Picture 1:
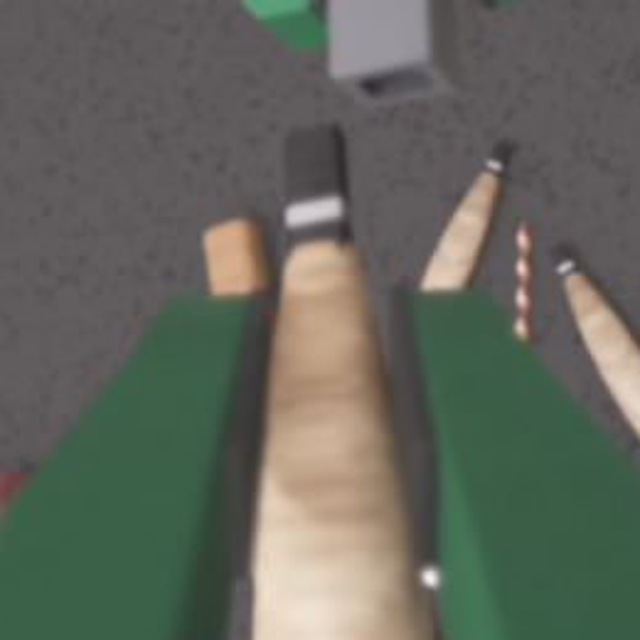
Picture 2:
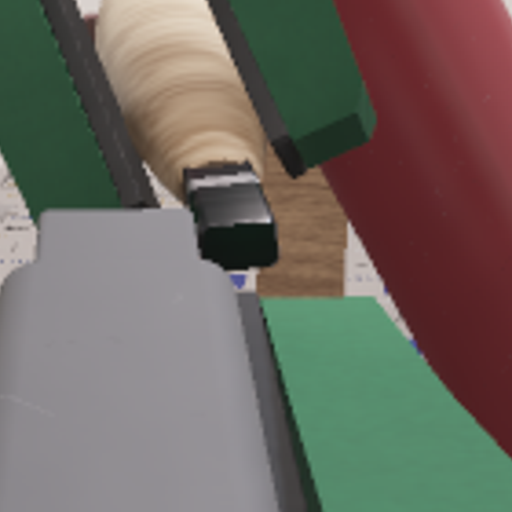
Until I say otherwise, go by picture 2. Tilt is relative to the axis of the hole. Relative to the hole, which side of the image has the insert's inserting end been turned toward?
Right

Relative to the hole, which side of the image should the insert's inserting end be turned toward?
Left

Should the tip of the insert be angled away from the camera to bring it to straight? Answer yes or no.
no

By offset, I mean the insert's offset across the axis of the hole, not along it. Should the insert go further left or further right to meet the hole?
left
